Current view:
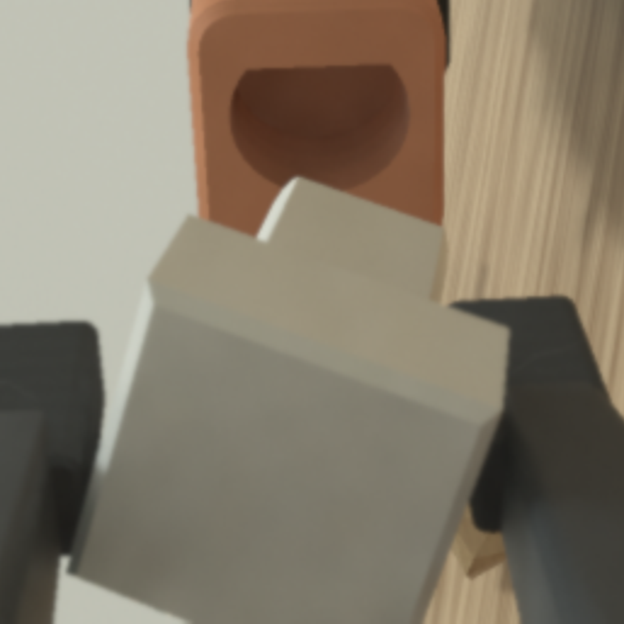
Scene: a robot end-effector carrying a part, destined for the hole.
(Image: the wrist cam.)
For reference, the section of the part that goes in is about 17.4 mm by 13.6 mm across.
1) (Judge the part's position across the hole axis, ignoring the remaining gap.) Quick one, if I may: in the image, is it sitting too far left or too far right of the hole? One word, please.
right
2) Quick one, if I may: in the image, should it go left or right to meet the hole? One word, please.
left
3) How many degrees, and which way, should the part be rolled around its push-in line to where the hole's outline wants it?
17° counterclockwise.
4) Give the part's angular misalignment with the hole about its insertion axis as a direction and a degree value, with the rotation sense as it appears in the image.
clockwise 17 deg
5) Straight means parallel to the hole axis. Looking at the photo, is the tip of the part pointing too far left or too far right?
It's pointing too far right.
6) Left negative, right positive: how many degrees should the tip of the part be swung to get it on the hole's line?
-11°
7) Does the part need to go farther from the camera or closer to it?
Closer to the camera, by 0.9 mm.
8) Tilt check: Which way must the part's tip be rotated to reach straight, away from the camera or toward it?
The tip must be rotated 10° toward the camera.
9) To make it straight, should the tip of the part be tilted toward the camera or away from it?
The tip should be tilted 10° toward the camera.
